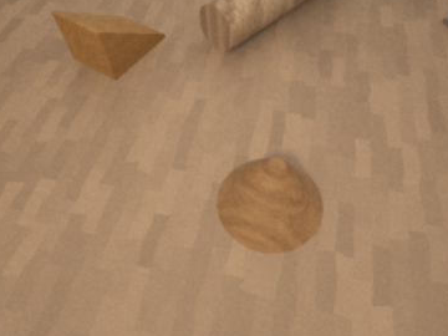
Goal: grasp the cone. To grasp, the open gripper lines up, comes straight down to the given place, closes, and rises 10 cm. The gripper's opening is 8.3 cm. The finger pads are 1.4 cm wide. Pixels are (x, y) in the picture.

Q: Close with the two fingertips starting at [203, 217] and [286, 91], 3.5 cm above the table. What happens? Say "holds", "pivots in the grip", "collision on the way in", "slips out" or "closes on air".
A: closes on air
